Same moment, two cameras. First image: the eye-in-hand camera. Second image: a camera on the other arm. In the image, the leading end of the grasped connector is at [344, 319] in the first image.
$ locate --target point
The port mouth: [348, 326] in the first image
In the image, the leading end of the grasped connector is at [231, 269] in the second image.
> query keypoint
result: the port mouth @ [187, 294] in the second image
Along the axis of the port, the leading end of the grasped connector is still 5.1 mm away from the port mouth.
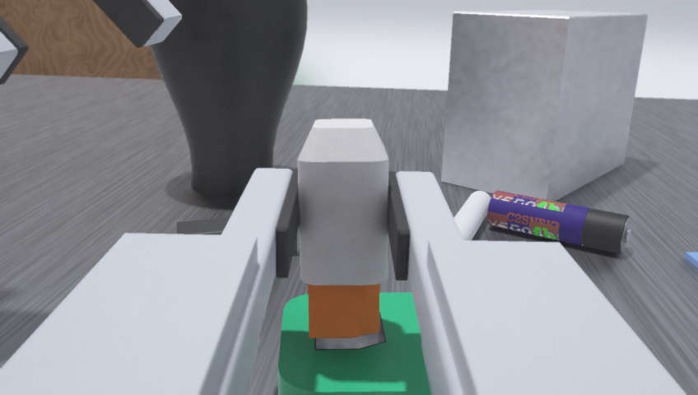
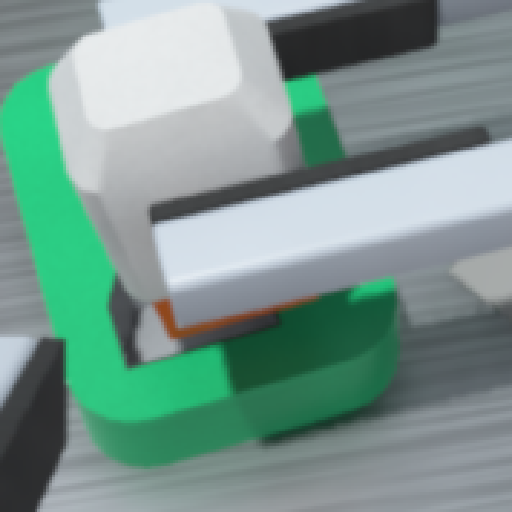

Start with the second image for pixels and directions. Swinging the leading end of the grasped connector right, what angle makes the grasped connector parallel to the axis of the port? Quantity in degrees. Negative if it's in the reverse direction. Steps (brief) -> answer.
Leading end at [231, 269]
30 mm back along its center line: [183, 139]
If it were straight, that would be at [203, 126]
The difference has a component of 22.9 px left
At about 9.18 px/mm, that's 22.9 / 9.18 = 2.5 mm
Its back end leans asin(2.5 / 30) = 5° that way, so its leading end points right
=> -5
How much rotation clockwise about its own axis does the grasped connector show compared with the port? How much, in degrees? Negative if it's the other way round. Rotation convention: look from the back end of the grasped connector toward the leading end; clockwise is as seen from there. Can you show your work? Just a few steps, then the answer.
Across its leading end, its midline runs from [158, 290] to [304, 248]
Matched to the port, that would run from [159, 294] to [303, 245]
So it's rolled about 3° clockwise
=> 3
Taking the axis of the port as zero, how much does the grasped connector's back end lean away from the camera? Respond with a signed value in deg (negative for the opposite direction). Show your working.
Leading end at [231, 269]
30 mm back along its center line: [183, 139]
If it were straight, that would be at [203, 126]
The difference has a component of 7.4 px towards the camera
At about 7.49 px/mm, that's 7.4 / 7.49 = 1.0 mm
Its back end leans asin(1.0 / 30) = 2° that way, so its leading end points away from the camera
=> -2
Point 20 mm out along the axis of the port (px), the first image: [350, 247]
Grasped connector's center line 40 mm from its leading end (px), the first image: [343, 141]
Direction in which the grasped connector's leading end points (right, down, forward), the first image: [0.01, 0.97, 0.23]
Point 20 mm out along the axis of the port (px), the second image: [166, 208]
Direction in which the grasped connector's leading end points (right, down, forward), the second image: [0.13, 0.40, 0.91]
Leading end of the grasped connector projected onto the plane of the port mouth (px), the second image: [235, 290]
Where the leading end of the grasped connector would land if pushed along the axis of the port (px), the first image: [344, 339]
